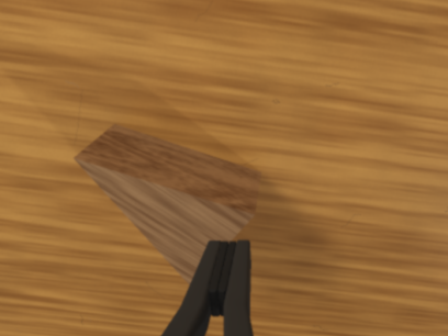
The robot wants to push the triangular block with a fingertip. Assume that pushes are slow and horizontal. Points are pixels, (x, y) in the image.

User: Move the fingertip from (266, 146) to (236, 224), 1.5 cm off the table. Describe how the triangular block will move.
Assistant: It slides, and turns clockwise by about 45° (seen from above).

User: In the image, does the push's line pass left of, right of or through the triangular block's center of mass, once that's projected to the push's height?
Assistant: Right of it

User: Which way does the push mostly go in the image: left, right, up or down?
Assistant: down
